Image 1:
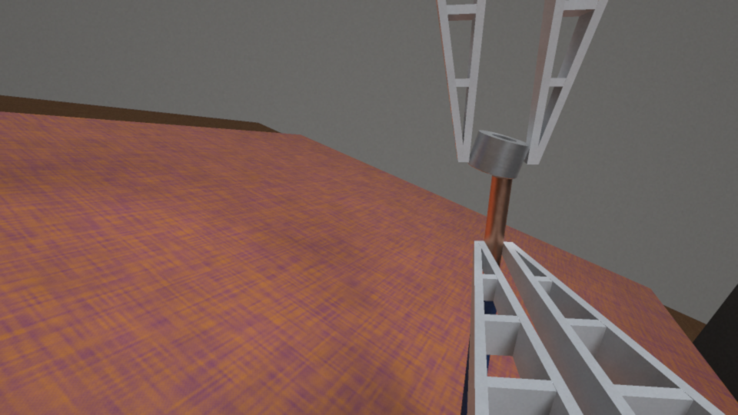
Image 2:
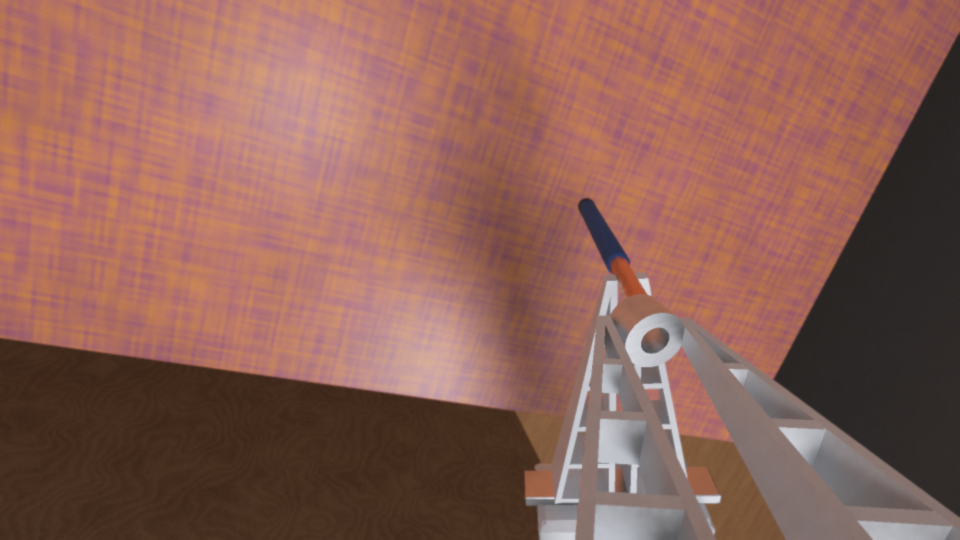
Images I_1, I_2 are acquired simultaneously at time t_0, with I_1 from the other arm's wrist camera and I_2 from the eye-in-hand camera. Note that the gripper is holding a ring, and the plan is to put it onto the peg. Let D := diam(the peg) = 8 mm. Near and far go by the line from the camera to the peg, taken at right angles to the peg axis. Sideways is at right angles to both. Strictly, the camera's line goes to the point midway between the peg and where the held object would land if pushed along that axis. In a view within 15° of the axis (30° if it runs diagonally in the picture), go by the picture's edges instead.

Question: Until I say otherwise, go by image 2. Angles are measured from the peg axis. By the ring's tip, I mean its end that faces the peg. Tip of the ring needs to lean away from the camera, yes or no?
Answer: Yes
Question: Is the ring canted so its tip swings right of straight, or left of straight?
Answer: Left
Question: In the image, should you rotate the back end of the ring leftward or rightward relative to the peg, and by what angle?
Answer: Leftward, 12°
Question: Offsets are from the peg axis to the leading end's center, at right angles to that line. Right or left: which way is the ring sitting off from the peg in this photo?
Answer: left
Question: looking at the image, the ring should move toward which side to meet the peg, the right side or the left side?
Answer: the right side
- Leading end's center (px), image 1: [491, 169]
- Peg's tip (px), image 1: [502, 176]
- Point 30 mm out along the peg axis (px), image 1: [512, 97]
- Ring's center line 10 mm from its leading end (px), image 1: [500, 145]
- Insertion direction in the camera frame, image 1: [0.00, 0.94, 0.34]
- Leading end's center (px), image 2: [634, 319]
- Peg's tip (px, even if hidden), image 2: [646, 315]
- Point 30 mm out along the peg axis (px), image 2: [674, 367]
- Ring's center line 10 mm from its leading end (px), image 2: [649, 335]
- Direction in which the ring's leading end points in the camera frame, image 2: [-0.17, -0.40, 0.90]
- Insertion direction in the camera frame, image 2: [0.08, -0.39, 0.92]
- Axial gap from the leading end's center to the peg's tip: 2 mm
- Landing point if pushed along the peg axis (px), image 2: [633, 316]
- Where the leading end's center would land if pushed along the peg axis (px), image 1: [490, 175]
